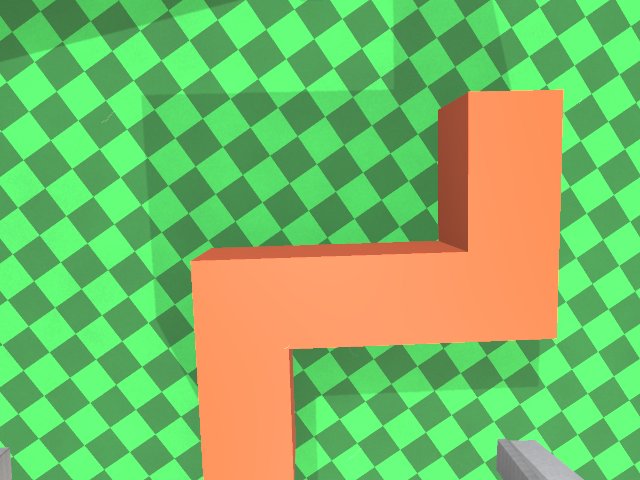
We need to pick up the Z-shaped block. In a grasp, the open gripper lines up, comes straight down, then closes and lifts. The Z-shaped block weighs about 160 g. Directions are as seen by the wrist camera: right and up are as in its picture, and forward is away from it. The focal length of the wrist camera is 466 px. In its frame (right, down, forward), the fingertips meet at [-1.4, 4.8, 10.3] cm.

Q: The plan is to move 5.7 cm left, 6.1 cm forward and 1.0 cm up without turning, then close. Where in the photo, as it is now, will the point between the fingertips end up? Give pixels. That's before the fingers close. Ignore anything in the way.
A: [118, 348]

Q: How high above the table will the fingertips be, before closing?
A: 0.6 cm

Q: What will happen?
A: A finger hits the Z-shaped block on the way in.

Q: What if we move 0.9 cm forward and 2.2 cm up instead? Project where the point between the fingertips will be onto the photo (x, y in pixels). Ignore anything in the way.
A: [263, 347]

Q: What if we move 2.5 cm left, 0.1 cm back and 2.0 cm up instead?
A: [145, 366]
